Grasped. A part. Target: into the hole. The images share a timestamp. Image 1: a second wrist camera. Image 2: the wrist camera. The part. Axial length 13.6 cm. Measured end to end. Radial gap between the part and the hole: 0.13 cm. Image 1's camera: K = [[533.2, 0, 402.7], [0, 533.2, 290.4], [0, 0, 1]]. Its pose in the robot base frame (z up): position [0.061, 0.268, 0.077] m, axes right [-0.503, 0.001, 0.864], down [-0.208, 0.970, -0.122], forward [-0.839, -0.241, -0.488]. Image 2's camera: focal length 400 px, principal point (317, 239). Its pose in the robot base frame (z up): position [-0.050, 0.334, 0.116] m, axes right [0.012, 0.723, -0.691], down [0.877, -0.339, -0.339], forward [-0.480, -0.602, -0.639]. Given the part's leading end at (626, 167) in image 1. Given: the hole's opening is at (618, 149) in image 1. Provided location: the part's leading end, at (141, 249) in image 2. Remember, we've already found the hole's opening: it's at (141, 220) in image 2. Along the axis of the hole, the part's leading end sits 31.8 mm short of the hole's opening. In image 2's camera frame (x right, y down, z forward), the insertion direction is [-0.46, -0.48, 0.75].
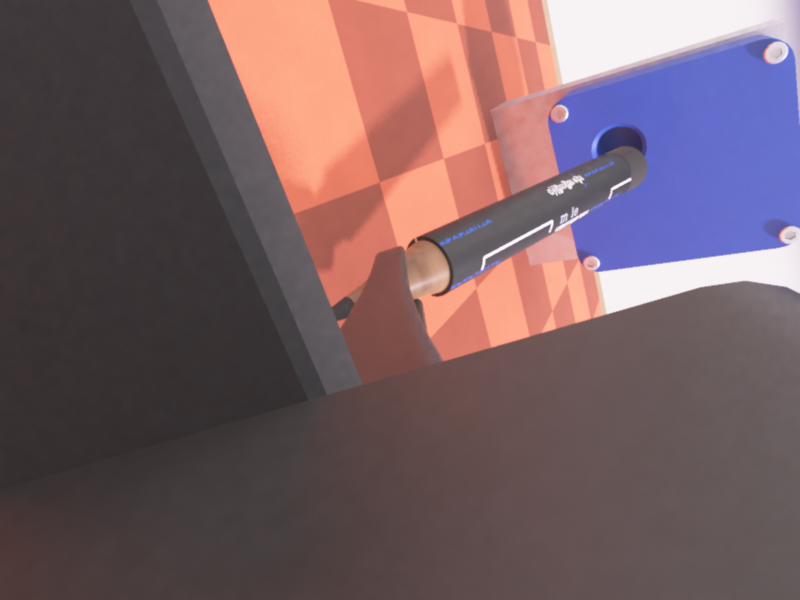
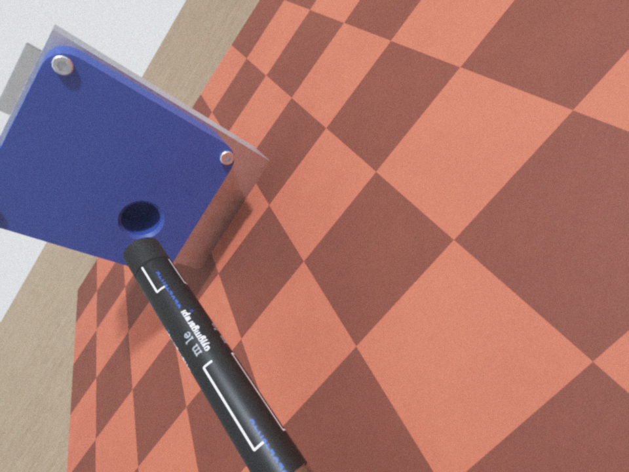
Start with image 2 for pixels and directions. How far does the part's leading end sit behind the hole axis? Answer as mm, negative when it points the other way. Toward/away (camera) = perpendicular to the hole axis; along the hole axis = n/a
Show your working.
Image 2: leading end at (141, 249), hole at (141, 220)
Image 1: leading end at (626, 167), hole at (618, 149)
Let g be the gap along the axis, d the offset away from image 2's camera, and s the offset to the right in image 2
s ≈ -3.3 mm
In image 2 it looks 11.6 mm out along the axis: 0.46 g + 0.89 d + 0.02 s = 11.6
In image 1 it looks 4.5 mm across the axis (right is positive): -0.91 d - 0.42 s = 4.5
Solving: g = 32.0 mm, d = -3.4 mm
Answer: -3.4

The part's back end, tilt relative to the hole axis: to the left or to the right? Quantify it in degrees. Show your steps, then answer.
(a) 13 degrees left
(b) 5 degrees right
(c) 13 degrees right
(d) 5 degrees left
Leading end at (141, 249)
50 mm back along its center line: (199, 341)
If it were straight, that would be at (160, 328)
The difference has a component of 34.6 px to the right
At about 3.18 px/mm, that's 34.6 / 3.18 = 10.9 mm
Its back end leans asin(10.9 / 50) = 13° that way, so its leading end points to the left
Answer: c

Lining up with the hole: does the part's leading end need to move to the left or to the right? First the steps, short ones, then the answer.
Leading end at (141, 249), hole at (141, 220)
Gap along the axis ≈ 31.8 mm
Pushed straight in, it lands at (132, 215)
Its miss has a component of 7.6 px to the left
Scale that way ≈ 2.28 px/mm
Offset = 7.6 / 2.28 = 3.3 mm
Answer: right

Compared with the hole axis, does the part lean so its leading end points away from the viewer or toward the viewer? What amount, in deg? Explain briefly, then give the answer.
Leading end at (141, 249)
50 mm back along its center line: (199, 341)
If it were straight, that would be at (160, 328)
The difference has a component of 31.8 px away from the viewer
At about 2.18 px/mm, that's 31.8 / 2.18 = 14.6 mm
Its back end leans asin(14.6 / 50) = 17° that way, so its leading end points toward the viewer
Answer: toward, 17 degrees

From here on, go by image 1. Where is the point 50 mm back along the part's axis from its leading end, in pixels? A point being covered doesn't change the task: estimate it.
(551, 205)

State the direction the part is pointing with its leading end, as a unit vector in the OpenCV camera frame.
[0.70, -0.37, 0.61]

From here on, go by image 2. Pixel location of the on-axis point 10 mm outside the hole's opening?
(144, 230)

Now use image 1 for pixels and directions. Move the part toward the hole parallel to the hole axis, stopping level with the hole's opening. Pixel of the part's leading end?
(631, 147)
